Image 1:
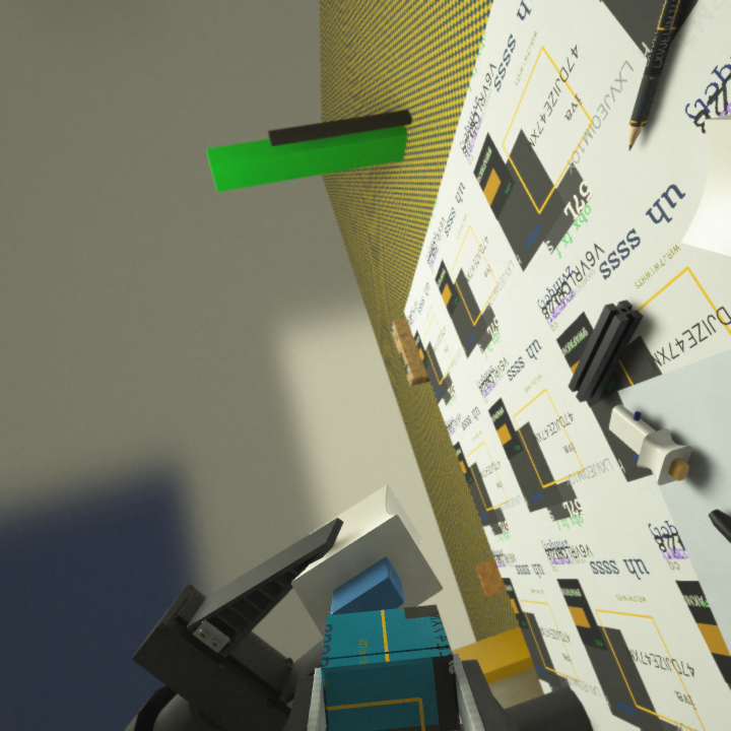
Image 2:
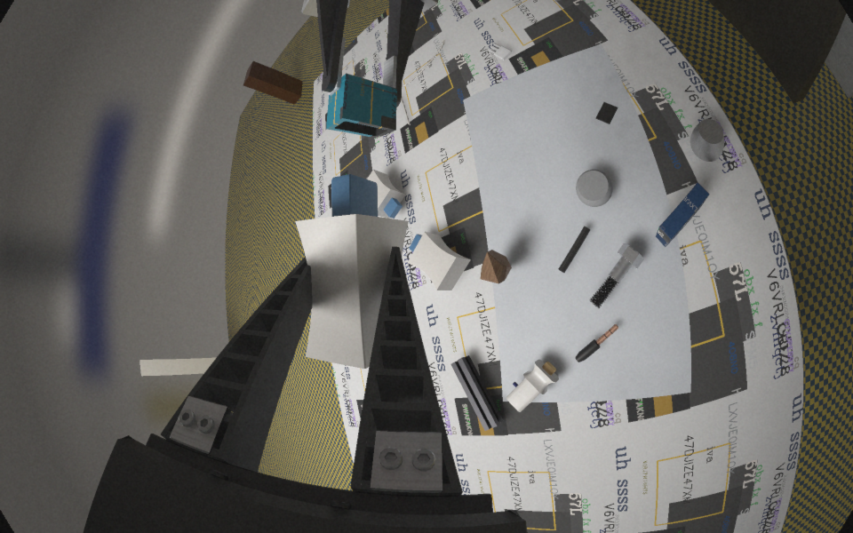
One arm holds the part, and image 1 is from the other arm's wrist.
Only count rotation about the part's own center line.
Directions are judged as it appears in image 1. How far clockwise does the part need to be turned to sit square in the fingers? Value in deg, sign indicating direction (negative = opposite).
-21
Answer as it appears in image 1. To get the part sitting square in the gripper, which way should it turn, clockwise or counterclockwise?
counterclockwise
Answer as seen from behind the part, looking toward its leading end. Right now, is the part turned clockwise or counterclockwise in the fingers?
counterclockwise
